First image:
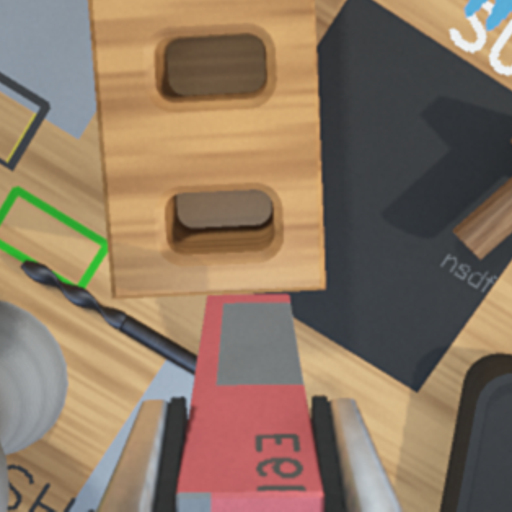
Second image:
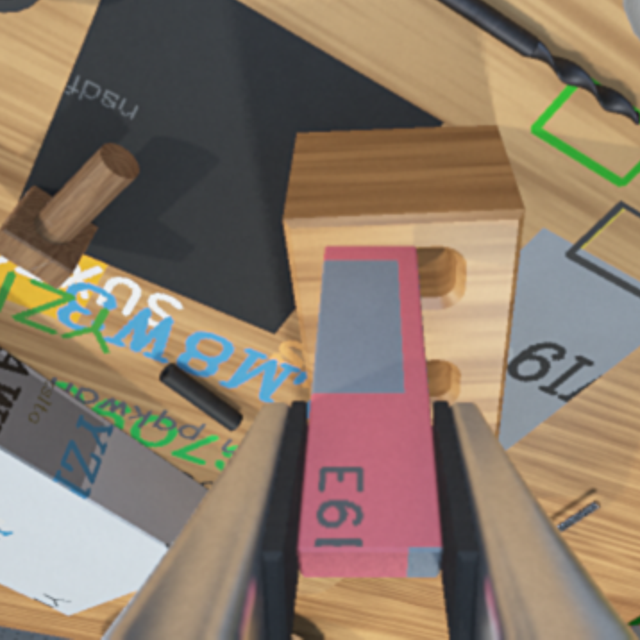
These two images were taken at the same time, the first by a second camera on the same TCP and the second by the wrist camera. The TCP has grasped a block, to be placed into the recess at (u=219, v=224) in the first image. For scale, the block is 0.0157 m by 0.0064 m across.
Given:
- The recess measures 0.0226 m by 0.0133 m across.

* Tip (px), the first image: [247, 309]
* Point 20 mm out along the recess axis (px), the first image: [213, 258]
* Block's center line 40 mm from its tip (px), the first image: [249, 447]
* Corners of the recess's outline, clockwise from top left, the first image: [161, 195], [272, 190], [275, 253], [166, 258]
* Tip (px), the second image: [370, 258]
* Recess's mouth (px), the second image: [399, 280]
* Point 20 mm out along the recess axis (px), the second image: [404, 358]
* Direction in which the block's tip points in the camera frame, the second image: [0.00, -0.59, 0.81]
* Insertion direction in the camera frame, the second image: [-0.01, -0.59, 0.81]
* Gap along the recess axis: 9.6 mm
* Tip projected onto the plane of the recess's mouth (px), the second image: [370, 225]
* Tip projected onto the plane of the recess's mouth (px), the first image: [248, 289]
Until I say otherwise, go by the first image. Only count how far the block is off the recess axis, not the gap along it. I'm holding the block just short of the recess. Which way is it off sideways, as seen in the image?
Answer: Right.
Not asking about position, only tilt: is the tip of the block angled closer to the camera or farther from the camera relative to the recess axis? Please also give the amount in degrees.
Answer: 0°
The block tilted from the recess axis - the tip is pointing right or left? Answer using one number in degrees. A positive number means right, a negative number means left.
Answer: -1
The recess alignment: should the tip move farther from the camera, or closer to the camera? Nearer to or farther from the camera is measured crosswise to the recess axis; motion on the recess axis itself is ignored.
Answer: Closer
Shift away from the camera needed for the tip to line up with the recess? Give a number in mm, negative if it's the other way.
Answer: -13.3
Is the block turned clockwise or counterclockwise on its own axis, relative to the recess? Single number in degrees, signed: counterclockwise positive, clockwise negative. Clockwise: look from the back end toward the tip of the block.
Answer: -3
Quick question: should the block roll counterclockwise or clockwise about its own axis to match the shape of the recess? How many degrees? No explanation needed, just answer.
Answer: Counterclockwise, 3°
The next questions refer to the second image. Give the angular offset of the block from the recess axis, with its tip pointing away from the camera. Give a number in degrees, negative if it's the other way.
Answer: 0
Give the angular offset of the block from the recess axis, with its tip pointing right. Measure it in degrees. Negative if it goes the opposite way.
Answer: 1
